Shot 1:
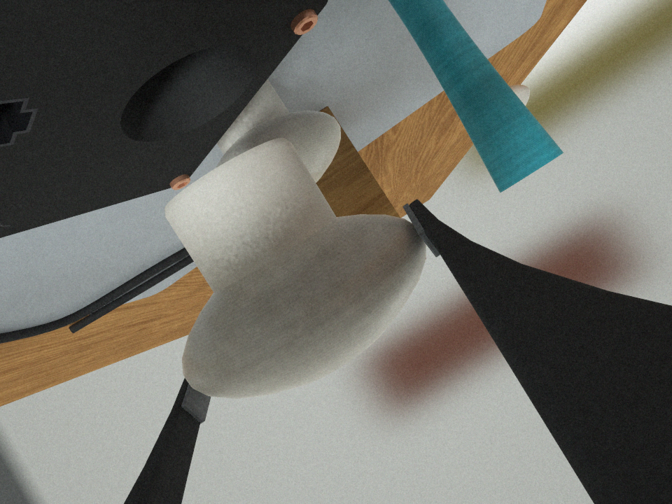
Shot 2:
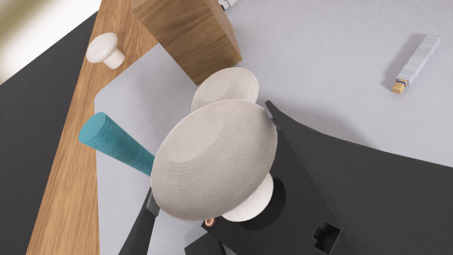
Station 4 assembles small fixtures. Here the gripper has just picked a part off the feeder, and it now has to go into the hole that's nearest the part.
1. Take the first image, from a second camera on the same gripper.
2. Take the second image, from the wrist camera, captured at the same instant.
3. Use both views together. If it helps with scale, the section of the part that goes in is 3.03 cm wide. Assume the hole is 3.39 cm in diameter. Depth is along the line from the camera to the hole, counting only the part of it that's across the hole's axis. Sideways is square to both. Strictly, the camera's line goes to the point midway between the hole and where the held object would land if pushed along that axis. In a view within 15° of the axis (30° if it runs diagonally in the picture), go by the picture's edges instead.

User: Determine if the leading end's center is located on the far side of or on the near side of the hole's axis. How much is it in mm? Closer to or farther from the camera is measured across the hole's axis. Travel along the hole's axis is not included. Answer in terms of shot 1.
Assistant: Near side, 6.0 mm
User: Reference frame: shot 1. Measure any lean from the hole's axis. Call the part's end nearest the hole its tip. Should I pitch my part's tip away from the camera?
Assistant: Yes.
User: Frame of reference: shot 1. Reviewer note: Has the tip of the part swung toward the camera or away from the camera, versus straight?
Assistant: The tip has swung 8.7° toward the camera.
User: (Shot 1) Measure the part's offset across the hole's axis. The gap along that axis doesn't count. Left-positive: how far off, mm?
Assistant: 2.7 mm
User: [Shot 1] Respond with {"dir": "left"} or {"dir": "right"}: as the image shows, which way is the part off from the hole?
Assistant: {"dir": "left"}
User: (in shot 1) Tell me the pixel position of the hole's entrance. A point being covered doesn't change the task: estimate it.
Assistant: (192, 96)
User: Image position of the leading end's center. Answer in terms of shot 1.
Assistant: (226, 174)
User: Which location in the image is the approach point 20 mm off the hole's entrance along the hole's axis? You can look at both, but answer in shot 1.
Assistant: (239, 171)
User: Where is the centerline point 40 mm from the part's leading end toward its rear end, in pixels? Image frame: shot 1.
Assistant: (325, 333)
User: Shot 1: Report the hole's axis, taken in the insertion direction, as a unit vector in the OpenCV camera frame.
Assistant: [-0.54, -0.84, 0.06]
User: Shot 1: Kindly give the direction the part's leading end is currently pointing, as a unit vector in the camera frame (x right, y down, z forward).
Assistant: [-0.52, -0.85, -0.09]
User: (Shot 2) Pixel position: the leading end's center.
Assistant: (244, 192)
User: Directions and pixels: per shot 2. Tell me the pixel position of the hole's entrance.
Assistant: (256, 198)
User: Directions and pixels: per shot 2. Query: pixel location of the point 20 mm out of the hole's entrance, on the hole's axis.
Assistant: (239, 184)
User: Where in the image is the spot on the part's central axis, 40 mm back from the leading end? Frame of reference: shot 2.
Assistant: (199, 140)
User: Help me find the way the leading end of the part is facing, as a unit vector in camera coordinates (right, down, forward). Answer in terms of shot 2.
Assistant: [0.49, 0.65, 0.58]
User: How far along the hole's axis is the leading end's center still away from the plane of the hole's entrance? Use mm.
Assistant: 20.9 mm
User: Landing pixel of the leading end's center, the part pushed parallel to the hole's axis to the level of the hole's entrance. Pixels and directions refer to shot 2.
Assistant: (262, 207)
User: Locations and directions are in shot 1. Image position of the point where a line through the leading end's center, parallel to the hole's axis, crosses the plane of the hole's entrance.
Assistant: (174, 92)
